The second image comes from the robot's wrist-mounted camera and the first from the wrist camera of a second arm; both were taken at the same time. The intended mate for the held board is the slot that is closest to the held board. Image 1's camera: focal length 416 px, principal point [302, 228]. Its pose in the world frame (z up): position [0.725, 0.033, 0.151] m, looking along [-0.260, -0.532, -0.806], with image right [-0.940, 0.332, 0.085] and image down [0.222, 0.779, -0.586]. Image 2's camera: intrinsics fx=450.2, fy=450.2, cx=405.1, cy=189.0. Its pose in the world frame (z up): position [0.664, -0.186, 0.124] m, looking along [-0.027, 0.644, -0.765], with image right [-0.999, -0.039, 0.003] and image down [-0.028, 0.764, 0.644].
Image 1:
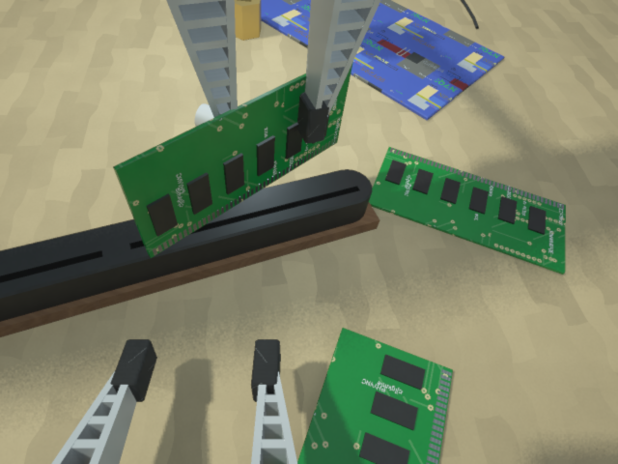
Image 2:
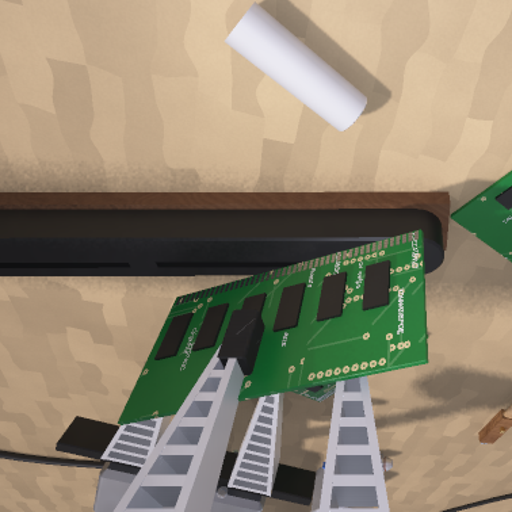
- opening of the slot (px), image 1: [253, 215]
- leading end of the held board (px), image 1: [254, 192]
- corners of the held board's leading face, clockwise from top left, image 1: [154, 251], [330, 143], [333, 145], [157, 254]
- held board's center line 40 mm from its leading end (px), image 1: [253, 107]
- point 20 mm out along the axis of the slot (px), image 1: [253, 180]
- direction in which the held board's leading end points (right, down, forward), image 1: [-0.08, 0.59, 0.81]
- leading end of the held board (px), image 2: [291, 266]
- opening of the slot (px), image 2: [290, 264]
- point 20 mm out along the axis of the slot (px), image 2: [278, 314]
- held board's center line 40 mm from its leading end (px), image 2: [261, 385]
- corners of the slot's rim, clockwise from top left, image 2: [158, 262], [420, 261], [420, 267], [161, 267]
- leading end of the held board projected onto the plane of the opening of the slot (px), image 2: [294, 252]
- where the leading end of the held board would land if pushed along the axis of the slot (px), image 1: [254, 202]
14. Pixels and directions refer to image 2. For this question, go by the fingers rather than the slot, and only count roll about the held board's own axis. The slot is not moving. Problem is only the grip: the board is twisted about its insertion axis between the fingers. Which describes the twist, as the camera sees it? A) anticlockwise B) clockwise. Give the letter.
A
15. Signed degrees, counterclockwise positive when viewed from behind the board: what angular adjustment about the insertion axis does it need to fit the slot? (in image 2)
-22
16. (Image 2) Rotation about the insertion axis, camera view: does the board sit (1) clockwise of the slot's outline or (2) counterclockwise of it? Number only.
2
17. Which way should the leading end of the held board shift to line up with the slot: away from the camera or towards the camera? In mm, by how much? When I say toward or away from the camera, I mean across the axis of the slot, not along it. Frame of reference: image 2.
away, 6.6 mm
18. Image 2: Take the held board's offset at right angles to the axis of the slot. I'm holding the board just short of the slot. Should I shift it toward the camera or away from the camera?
I should shift it away from the camera.
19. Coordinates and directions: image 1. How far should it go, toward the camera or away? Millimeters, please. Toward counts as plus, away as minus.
+6.5 mm
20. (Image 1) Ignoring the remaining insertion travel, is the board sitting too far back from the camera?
Yes.
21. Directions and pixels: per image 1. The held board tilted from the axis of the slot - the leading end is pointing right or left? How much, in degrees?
0°
